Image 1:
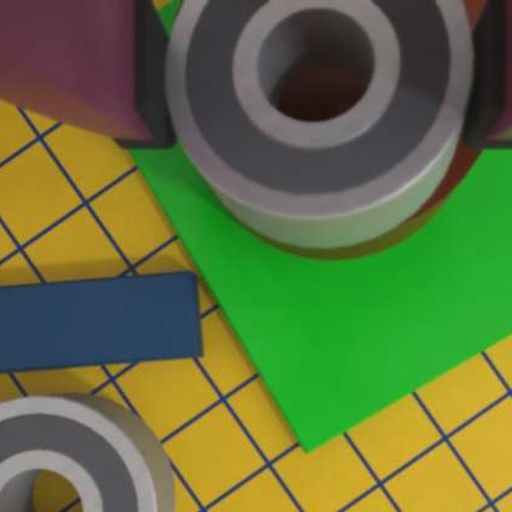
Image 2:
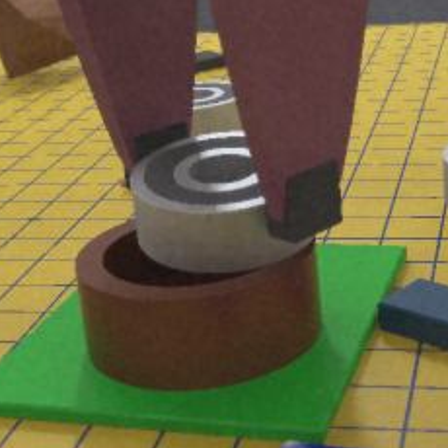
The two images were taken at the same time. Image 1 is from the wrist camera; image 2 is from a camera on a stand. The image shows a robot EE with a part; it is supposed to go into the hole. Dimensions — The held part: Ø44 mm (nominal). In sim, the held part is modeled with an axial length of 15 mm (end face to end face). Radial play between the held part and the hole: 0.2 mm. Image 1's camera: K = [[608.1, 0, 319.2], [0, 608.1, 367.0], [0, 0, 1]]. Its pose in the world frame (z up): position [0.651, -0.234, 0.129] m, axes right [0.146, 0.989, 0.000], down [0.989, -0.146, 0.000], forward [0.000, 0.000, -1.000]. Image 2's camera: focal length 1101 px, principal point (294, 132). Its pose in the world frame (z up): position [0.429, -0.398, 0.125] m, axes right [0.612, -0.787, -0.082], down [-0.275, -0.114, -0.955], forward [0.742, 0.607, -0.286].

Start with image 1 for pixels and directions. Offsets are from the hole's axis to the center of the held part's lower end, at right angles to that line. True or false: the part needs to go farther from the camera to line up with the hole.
True

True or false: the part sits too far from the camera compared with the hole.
False

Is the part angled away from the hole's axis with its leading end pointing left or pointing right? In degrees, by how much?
Right, 6°

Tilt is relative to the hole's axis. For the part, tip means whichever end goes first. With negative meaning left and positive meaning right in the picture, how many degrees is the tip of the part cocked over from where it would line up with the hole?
6°

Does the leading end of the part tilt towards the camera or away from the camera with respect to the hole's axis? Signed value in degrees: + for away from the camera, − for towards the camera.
-4
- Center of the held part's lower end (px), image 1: (324, 117)
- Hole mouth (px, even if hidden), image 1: (335, 69)
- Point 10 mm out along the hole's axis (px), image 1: (336, 37)
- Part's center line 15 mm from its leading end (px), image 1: (315, 66)
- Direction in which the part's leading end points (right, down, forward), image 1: [0.10, 0.07, 0.99]
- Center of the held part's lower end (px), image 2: (228, 225)
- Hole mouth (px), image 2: (195, 247)
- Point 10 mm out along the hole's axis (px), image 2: (191, 207)
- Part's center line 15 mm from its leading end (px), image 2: (223, 169)
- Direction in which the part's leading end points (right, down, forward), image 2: [0.07, 0.92, 0.40]
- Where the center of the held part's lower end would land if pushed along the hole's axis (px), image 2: (230, 236)
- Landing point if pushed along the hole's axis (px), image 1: (324, 123)
